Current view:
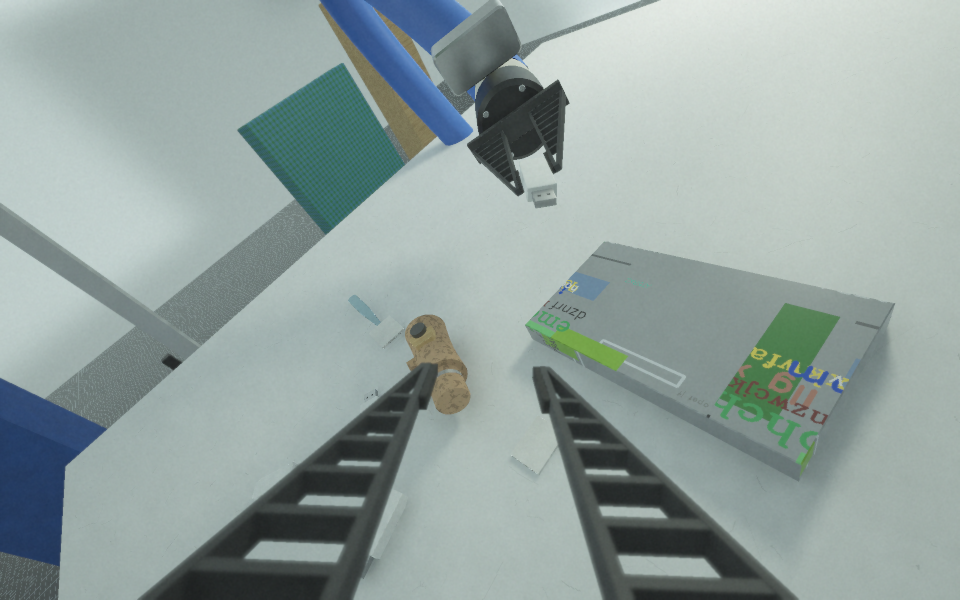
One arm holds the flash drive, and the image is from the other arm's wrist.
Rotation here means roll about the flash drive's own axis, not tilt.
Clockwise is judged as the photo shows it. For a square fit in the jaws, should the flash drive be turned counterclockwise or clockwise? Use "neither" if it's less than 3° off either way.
counterclockwise
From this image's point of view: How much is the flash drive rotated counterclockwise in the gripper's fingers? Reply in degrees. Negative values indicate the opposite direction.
-25
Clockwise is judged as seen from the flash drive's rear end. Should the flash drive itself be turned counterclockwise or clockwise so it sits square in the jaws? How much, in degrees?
25° clockwise
